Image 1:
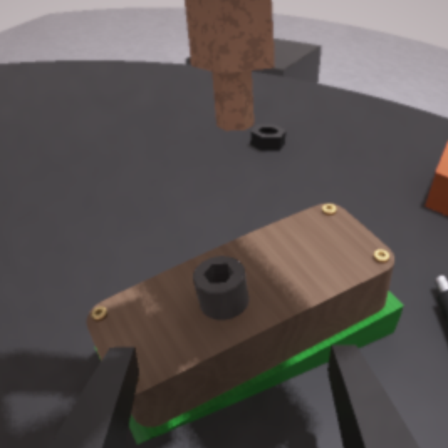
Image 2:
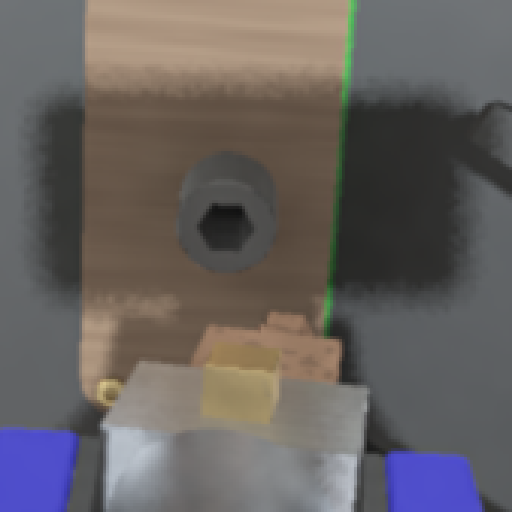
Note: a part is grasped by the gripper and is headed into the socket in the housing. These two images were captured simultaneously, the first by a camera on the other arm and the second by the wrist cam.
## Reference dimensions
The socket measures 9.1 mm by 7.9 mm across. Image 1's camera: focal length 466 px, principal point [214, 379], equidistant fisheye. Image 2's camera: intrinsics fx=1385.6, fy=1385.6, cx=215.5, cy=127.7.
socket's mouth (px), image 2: [226, 228]

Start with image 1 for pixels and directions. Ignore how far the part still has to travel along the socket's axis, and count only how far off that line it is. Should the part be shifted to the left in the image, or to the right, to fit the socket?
It should be shifted to the left.

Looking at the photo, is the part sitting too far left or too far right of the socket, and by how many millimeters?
Too far right, 10.3 mm
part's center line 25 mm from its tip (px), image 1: [227, 13]
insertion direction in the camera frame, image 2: [0.04, -0.34, 0.94]
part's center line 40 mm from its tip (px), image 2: [235, 491]

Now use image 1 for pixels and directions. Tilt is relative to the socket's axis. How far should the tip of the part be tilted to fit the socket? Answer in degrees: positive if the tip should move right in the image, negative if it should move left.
+5°

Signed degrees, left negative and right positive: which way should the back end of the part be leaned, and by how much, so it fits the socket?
-5°
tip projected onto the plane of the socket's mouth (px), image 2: [283, 184]
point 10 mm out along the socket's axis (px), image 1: [213, 248]

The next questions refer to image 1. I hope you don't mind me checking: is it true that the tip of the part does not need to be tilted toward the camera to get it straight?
Yes

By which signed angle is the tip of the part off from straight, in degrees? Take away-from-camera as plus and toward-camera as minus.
-10°
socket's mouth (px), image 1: [218, 273]
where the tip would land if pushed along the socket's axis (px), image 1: [255, 279]
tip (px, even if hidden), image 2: [285, 340]
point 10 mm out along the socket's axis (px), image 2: [223, 255]
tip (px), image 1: [235, 126]

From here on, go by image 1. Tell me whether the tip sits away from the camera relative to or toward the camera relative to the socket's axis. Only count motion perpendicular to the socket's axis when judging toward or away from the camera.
toward
